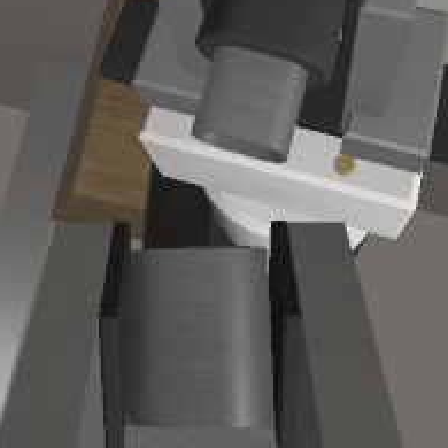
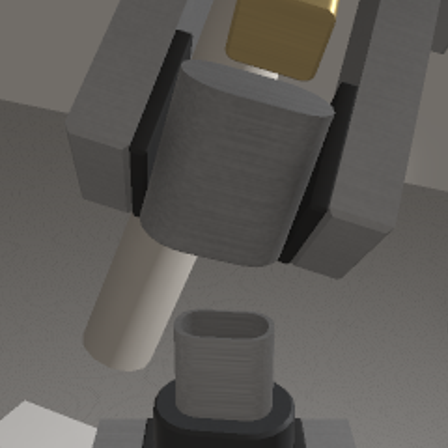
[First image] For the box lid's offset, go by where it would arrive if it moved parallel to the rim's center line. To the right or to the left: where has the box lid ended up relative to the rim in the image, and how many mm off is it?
To the left, 1.6 mm
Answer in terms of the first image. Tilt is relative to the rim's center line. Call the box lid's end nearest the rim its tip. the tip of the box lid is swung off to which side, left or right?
left
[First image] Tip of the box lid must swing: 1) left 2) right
2
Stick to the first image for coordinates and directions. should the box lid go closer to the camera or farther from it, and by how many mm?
closer to the camera, 3.2 mm
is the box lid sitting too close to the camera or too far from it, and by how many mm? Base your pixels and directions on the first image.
too far from the camera, 3.2 mm
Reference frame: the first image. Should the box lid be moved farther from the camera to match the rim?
No
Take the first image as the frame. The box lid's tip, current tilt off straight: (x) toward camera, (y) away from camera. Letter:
x
